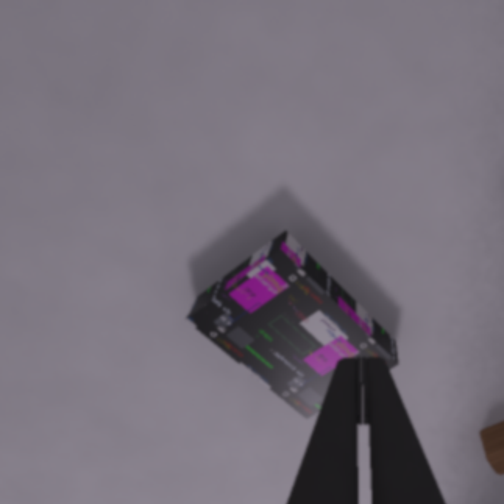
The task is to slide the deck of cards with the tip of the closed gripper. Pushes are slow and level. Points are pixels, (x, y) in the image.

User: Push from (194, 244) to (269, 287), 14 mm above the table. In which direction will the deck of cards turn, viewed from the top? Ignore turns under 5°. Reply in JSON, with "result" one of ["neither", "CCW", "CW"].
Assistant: {"result": "CW"}
